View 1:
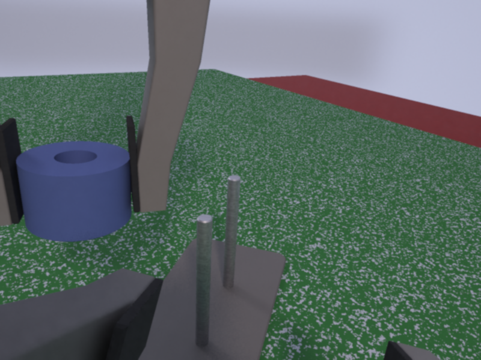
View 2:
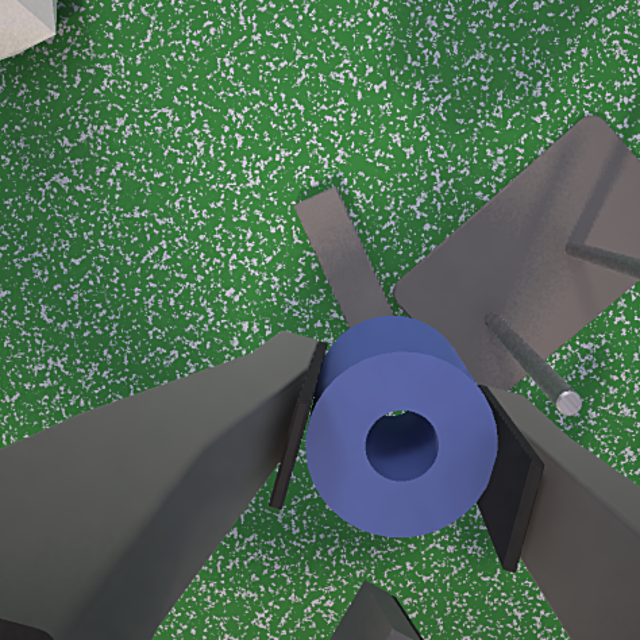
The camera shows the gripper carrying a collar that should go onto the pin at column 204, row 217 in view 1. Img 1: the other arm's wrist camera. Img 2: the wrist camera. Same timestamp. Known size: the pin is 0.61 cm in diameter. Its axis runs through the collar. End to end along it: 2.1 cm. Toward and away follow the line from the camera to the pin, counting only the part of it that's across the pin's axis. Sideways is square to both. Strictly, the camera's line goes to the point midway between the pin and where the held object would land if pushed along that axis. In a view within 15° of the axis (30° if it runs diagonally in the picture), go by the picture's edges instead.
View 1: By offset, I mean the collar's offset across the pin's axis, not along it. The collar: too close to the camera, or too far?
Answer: Too close

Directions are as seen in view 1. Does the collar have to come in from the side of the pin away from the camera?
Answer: No

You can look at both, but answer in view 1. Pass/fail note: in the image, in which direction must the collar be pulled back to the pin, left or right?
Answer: Right

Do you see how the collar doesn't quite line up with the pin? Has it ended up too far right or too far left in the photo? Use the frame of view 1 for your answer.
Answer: It's ended up too far left.

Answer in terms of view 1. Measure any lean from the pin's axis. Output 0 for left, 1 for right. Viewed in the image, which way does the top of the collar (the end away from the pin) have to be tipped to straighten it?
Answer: 0

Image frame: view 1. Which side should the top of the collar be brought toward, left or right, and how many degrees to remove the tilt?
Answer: Left, 2.0°

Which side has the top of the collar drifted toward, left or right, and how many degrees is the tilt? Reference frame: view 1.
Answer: Right, 2.0°
